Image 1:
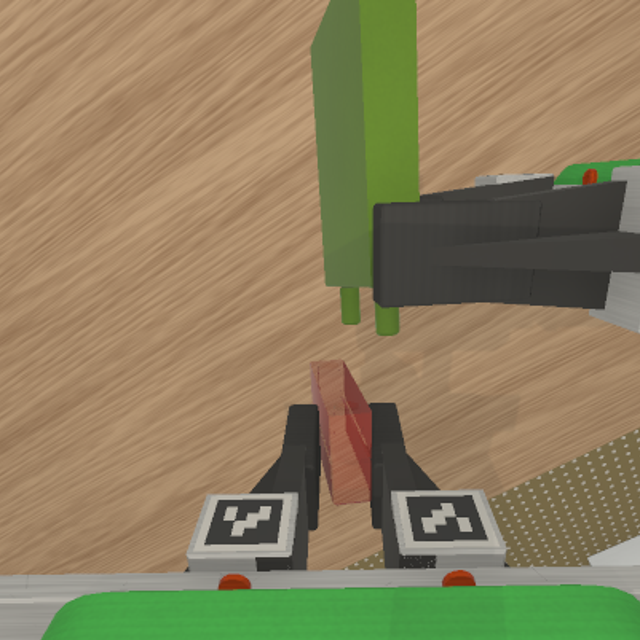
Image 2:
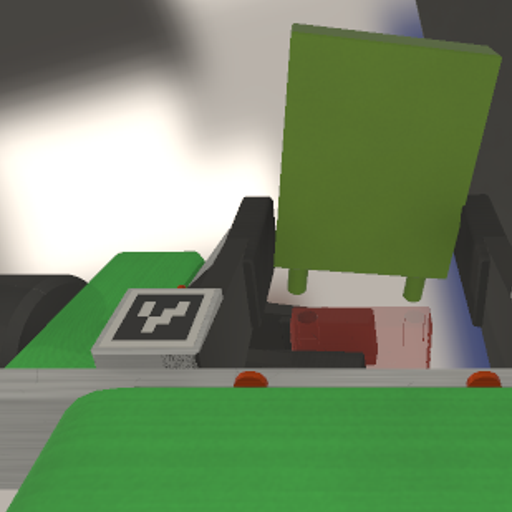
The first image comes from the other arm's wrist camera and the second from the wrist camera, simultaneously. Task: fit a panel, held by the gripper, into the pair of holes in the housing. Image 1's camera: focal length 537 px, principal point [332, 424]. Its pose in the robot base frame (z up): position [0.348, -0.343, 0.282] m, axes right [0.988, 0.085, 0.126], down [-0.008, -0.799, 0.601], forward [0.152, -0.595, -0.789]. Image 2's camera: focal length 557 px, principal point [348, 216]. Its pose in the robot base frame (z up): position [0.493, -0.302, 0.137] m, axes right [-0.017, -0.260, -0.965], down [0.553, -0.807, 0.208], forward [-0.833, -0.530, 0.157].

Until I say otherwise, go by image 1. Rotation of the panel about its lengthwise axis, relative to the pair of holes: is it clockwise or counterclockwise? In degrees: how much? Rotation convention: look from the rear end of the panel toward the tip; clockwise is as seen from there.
5 deg counterclockwise
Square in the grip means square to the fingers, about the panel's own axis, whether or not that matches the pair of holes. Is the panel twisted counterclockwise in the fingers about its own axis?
yes
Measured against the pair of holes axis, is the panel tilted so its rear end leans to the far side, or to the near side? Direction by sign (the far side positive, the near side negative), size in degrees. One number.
8
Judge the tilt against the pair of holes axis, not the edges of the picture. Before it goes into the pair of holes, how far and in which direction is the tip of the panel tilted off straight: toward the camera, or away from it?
8° toward the camera
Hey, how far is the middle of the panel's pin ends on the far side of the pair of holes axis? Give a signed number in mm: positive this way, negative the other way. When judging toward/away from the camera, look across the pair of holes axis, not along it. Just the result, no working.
-0.2
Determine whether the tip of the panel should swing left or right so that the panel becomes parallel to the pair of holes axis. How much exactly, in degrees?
1 deg left
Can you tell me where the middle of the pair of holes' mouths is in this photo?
[336, 383]
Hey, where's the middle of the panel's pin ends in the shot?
[367, 329]
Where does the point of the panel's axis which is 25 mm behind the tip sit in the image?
[362, 221]
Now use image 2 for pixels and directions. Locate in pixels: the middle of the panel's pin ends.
[354, 294]
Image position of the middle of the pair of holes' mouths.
[360, 316]
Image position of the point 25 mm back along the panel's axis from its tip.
[367, 215]
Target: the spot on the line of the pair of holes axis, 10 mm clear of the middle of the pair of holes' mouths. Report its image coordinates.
[360, 289]
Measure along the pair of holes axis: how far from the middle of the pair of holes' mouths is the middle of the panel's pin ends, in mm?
14.1 mm
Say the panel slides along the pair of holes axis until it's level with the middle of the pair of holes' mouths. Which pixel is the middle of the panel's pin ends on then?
[355, 334]
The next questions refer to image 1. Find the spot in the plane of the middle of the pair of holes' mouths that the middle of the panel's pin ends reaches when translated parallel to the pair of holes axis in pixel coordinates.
[368, 383]
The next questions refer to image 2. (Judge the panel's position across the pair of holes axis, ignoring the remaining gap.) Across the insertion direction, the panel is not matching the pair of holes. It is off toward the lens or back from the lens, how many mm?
Toward the lens, 8.0 mm.
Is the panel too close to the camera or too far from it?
Too close
